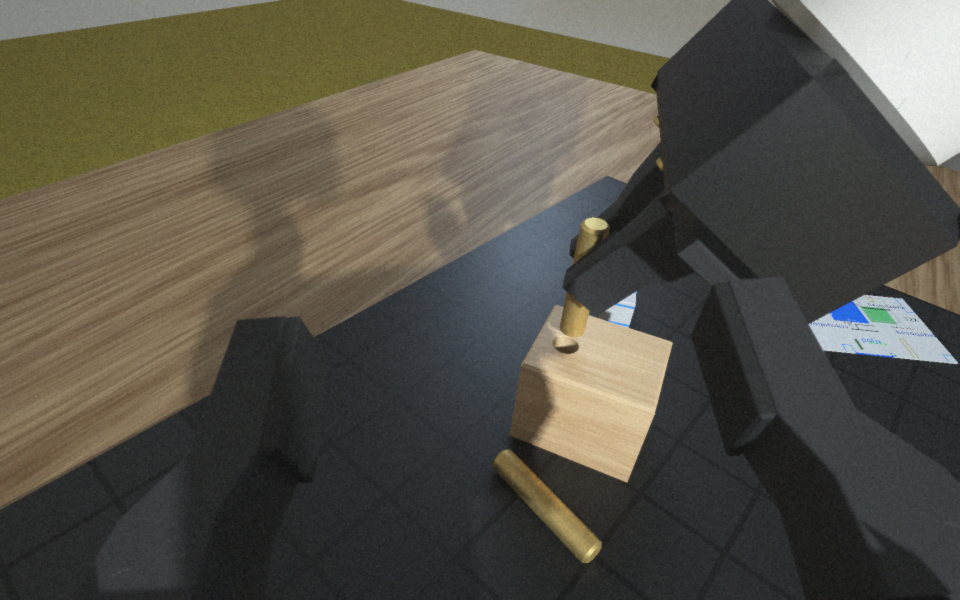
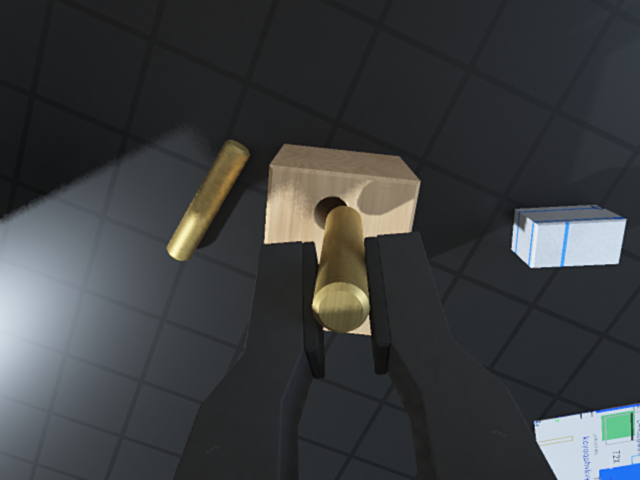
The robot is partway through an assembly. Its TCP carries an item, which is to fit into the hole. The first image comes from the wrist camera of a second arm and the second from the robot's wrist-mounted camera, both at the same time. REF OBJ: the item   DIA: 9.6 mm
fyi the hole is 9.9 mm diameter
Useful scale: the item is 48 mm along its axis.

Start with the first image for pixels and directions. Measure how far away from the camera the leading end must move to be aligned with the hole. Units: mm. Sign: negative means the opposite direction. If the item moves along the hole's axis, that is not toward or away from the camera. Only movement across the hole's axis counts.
-3.2

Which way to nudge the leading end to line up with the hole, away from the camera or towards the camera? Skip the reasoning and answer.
towards

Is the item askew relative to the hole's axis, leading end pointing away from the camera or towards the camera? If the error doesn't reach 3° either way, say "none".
none

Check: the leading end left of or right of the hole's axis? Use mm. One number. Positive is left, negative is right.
-1.0

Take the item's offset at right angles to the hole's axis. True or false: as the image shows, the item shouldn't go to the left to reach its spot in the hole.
False

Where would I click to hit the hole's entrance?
(565, 344)

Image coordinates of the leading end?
(571, 330)

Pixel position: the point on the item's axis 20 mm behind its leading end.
(580, 290)

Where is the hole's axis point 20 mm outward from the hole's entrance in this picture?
(574, 304)

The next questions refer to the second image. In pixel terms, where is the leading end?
(344, 222)

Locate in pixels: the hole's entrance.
(331, 213)

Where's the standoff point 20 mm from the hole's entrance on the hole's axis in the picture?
(331, 238)

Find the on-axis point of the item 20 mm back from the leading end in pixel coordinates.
(343, 249)

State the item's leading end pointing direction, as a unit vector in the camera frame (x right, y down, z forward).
[0.06, -0.34, 0.94]

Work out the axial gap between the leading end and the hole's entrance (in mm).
4.8

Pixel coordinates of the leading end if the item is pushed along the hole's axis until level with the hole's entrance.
(343, 216)

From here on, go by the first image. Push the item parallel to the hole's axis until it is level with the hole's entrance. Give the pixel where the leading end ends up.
(569, 339)

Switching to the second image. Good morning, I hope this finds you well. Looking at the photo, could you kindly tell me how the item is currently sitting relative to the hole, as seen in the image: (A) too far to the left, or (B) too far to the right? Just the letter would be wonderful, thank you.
B
